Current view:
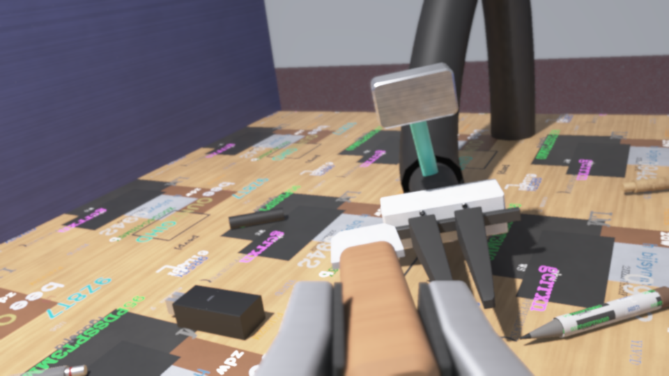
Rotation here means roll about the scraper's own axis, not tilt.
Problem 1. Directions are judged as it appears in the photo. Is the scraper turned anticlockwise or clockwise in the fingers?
anticlockwise
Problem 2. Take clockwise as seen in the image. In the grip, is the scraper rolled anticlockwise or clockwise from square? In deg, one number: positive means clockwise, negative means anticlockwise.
-11
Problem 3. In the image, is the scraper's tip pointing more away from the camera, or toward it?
away
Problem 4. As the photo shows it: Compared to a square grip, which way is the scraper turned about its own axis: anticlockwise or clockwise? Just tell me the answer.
anticlockwise
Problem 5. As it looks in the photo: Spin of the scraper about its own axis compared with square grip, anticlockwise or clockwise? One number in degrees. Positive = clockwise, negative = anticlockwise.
-11
